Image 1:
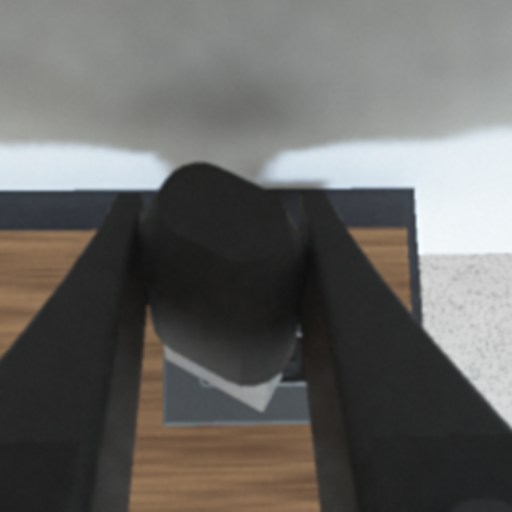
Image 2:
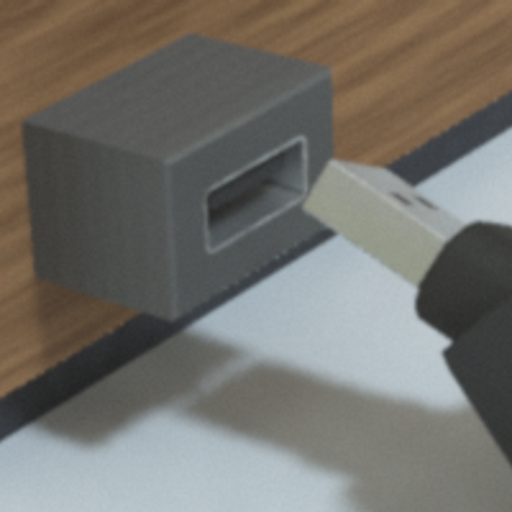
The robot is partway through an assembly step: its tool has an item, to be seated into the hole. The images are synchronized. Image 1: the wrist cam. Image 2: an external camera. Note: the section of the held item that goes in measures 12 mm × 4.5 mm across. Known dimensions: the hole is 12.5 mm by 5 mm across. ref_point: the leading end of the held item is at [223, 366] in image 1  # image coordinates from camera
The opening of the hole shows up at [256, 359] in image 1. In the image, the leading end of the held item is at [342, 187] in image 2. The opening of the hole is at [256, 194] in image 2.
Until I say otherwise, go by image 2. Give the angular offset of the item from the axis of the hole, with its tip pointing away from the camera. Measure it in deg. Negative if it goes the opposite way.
-12

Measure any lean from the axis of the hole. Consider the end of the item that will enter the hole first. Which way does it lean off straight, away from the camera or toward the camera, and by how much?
Toward the camera, 12°

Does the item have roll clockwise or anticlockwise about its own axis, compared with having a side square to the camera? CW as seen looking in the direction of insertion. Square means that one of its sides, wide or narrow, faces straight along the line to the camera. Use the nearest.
anticlockwise

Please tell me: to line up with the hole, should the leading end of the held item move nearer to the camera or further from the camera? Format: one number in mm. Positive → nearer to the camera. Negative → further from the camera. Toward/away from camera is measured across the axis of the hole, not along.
3

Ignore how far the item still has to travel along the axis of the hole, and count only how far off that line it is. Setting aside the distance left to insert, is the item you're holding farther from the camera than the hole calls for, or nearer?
Farther

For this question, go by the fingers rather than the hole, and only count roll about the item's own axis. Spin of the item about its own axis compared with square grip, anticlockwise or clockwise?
clockwise

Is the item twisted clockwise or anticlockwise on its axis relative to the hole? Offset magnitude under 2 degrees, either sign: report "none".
clockwise

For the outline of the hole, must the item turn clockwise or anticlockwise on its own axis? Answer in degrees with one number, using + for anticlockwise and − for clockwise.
29

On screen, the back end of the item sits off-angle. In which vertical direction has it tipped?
Down
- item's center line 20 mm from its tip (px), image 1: [222, 294]
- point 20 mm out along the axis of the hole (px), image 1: [268, 370]
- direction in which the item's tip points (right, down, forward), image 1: [-0.01, 0.60, 0.80]
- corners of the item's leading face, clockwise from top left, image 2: [328, 157], [385, 168], [355, 215], [298, 207]
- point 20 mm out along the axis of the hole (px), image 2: [464, 252]
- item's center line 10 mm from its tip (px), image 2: [440, 254]
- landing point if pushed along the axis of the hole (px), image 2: [286, 171]
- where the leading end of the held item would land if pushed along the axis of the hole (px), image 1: [222, 364]

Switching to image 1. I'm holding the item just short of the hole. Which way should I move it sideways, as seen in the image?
Right.
